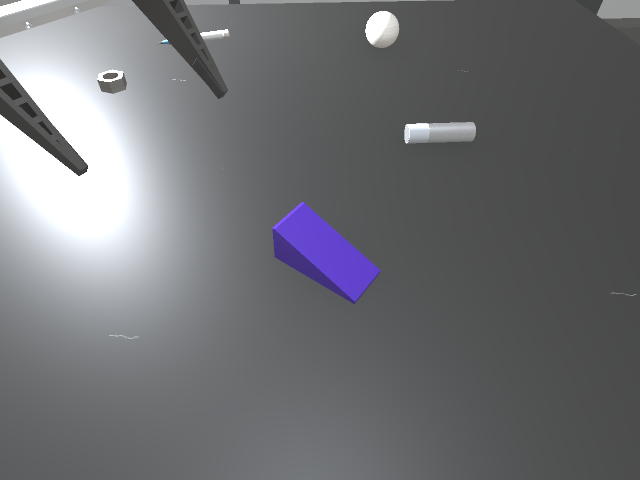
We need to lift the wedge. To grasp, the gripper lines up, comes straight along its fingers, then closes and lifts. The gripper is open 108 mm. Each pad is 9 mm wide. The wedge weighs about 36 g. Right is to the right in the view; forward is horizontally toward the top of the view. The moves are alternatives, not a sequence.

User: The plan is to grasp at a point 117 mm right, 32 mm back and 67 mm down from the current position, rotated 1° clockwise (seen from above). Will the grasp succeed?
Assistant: Yes.

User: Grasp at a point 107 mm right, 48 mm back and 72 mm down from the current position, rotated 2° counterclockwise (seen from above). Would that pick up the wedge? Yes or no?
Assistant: Yes

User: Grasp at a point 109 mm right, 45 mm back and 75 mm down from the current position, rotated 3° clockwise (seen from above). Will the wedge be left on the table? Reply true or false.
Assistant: false
